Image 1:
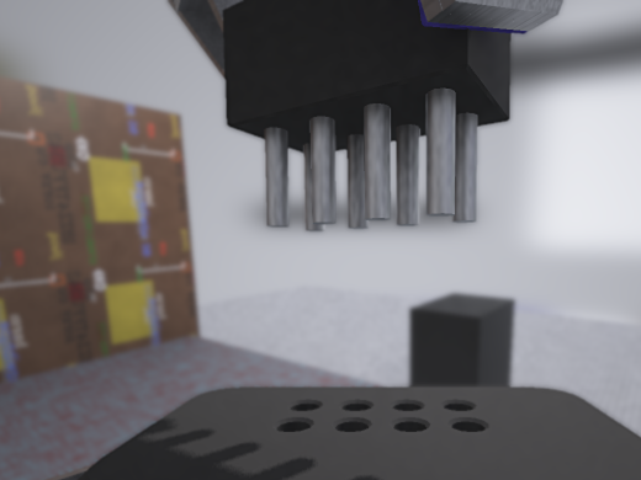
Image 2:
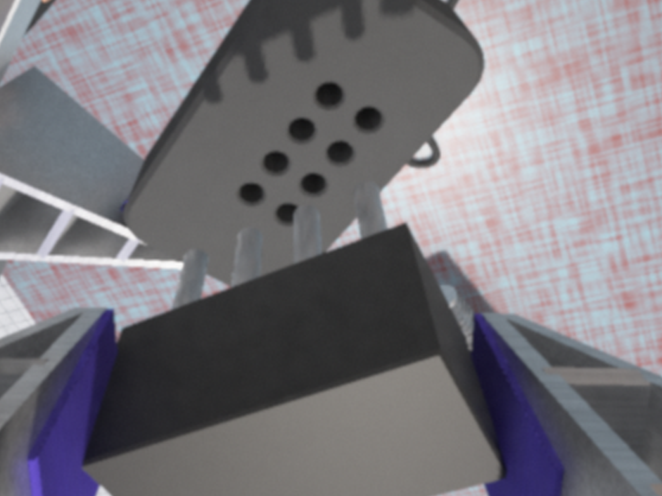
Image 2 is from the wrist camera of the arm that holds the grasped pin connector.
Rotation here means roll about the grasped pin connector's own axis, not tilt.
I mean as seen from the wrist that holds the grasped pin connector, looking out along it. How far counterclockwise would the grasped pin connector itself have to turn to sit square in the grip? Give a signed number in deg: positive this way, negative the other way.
-27

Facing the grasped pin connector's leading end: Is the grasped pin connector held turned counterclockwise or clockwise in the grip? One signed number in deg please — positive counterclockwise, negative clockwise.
-27
